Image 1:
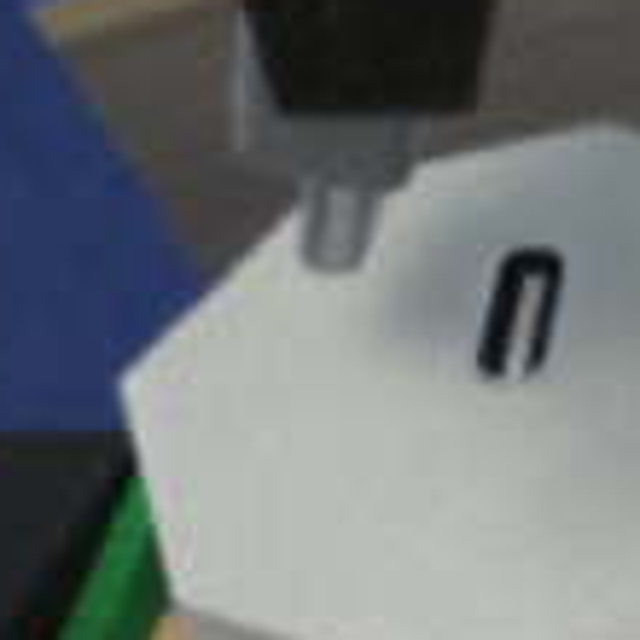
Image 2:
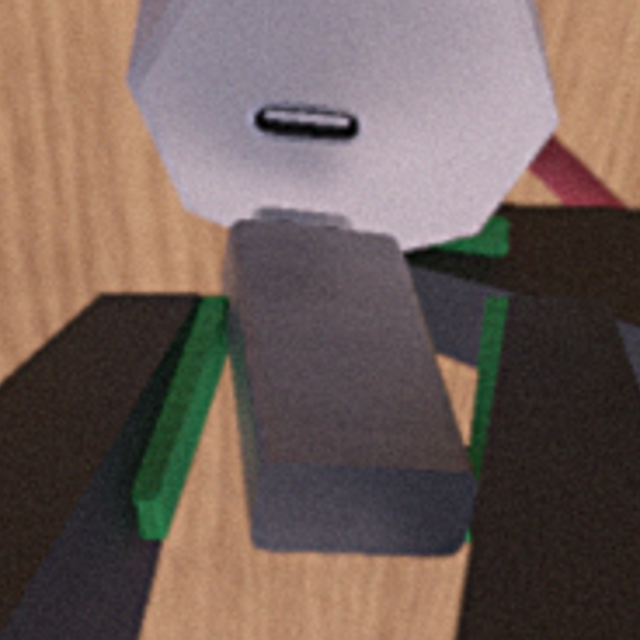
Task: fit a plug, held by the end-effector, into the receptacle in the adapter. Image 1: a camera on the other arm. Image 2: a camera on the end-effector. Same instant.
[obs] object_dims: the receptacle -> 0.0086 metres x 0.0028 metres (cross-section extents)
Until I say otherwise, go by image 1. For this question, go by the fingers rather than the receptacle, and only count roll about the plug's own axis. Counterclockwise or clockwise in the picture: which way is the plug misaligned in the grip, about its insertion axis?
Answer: clockwise
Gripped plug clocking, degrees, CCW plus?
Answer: -13°
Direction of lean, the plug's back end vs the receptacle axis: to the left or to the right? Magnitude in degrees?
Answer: Right, 12°
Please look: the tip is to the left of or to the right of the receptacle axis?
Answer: Left
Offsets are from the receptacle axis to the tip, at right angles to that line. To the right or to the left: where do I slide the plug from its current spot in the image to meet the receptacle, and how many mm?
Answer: To the right, 6 mm
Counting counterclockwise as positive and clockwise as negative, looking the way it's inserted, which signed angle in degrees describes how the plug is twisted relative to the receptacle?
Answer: -5°
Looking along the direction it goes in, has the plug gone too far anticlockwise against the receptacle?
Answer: No
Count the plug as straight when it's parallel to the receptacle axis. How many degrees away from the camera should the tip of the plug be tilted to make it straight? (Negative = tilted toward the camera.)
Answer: -9°
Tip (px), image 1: (349, 209)
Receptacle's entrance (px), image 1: (522, 311)
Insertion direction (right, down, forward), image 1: [0.00, 0.76, 0.64]
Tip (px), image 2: (301, 222)
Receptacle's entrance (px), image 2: (307, 123)
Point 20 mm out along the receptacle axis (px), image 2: (303, 281)
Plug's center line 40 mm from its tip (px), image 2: (362, 498)
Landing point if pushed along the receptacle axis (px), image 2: (303, 183)
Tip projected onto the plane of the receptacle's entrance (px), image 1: (370, 313)
